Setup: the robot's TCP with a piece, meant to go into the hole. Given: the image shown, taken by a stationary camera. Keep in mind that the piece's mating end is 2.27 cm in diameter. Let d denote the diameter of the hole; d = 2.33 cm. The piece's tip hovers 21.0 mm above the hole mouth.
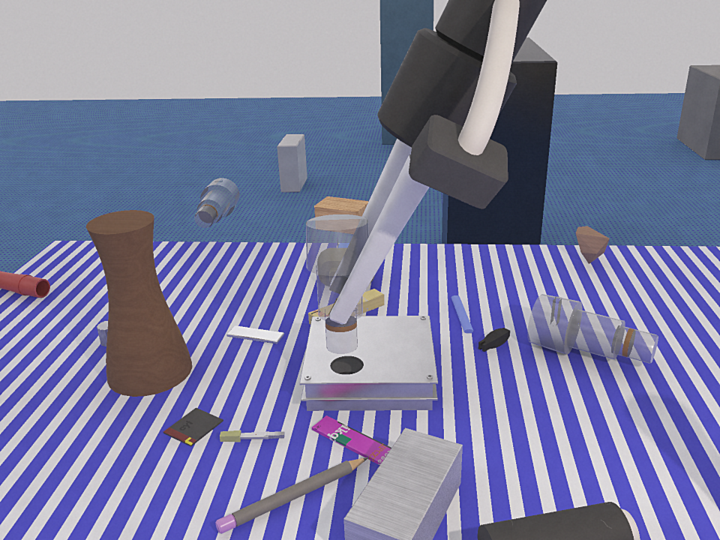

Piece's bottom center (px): (342,347)
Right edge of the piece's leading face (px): (357,346)

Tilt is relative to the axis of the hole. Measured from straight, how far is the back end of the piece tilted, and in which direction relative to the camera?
7°, away from the camera

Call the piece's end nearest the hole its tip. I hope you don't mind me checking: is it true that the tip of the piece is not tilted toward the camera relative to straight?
No
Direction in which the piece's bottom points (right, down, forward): [0.03, 0.95, 0.32]

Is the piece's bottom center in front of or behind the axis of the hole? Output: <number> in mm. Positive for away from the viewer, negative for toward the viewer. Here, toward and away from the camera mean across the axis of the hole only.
-8.3

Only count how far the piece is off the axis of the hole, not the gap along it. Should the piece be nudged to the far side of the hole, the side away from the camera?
Yes
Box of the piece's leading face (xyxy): [327, 341, 356, 354]
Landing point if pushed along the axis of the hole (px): (343,371)
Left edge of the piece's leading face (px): (327,348)
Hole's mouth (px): (346,365)
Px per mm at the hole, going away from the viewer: 0.8
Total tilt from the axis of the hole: 7°
